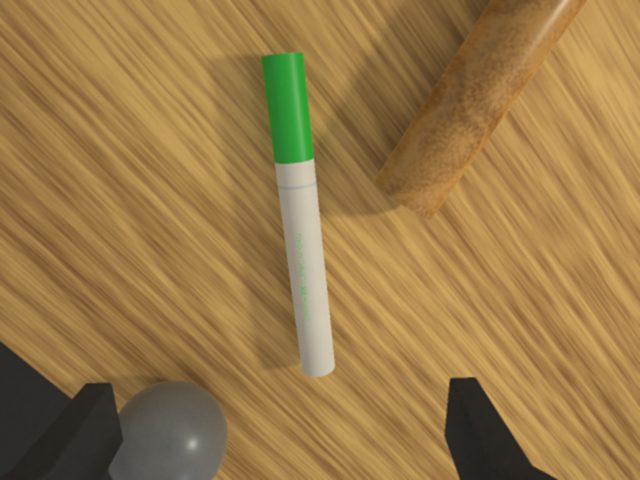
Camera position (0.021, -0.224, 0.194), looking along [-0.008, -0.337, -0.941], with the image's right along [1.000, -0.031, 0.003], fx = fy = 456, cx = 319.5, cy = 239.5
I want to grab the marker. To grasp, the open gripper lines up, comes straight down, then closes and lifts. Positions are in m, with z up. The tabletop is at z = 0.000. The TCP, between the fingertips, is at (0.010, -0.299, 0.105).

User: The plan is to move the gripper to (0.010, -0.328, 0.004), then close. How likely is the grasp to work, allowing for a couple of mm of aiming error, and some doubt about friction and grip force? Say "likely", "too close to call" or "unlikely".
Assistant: likely
